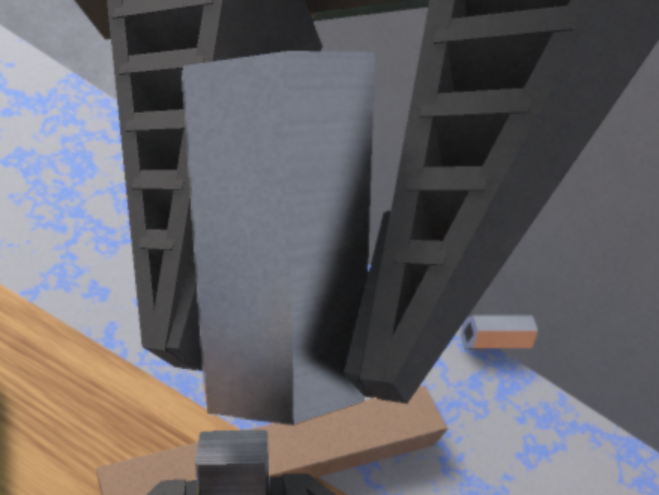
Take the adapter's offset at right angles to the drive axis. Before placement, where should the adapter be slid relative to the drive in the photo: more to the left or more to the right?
It should be slid more to the left.
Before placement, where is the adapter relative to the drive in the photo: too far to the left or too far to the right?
It's too far to the right.
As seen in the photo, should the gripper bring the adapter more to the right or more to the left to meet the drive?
It should bring it more to the left.
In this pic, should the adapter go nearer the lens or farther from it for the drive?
Nearer
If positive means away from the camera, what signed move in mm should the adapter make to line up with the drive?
-0.9 mm
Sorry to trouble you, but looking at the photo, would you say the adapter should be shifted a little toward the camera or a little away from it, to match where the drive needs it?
toward
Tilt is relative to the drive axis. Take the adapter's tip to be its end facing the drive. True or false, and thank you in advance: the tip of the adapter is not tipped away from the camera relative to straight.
True
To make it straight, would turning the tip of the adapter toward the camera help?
No
